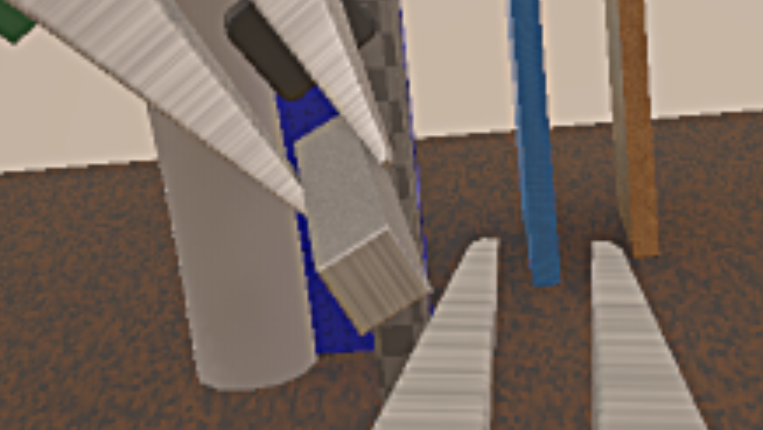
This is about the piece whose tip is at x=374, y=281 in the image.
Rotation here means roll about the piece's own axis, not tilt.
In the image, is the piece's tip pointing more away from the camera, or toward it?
Toward
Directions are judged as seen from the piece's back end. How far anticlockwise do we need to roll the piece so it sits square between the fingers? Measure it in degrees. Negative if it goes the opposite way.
-9
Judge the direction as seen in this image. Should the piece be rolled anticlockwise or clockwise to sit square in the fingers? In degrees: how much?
Anticlockwise, 9°
